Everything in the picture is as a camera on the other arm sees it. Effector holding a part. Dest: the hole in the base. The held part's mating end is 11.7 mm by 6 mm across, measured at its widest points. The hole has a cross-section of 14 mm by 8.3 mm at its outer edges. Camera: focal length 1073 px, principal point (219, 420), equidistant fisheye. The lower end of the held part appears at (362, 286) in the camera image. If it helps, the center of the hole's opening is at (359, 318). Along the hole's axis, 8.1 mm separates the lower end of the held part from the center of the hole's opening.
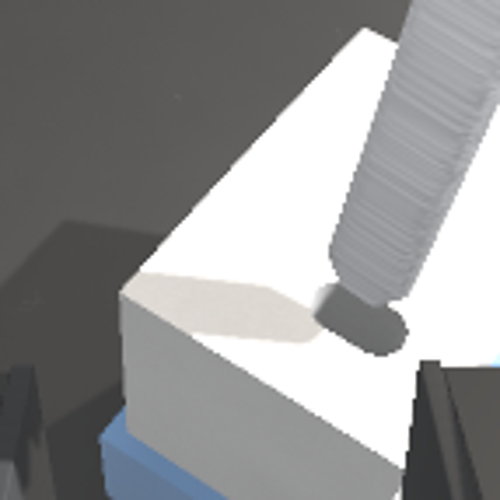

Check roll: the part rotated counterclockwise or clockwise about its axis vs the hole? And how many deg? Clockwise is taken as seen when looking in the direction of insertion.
2.0° clockwise
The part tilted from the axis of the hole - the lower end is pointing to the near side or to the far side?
near side
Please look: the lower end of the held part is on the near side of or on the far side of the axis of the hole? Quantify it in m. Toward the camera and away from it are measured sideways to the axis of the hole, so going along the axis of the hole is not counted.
0.0007 m to the near side
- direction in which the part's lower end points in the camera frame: [-0.12, 0.46, 0.88]
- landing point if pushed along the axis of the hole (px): (352, 320)
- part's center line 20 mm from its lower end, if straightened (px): (392, 186)
